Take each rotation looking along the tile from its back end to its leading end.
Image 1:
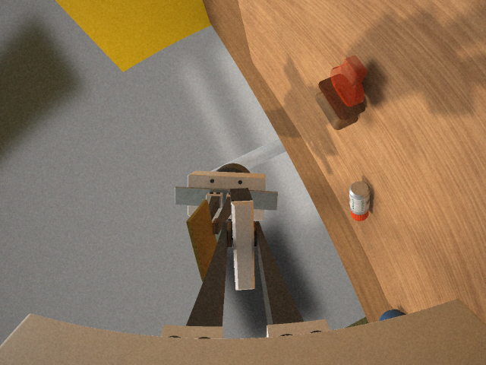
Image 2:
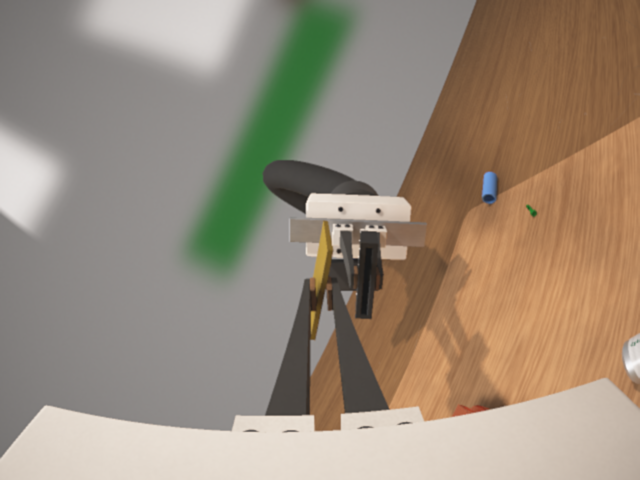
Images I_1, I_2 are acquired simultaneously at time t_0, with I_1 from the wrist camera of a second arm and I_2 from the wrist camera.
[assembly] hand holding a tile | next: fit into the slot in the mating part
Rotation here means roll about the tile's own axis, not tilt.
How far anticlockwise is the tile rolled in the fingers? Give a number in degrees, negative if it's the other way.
-13
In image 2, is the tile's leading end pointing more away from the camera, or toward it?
Away
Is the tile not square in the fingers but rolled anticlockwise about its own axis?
No
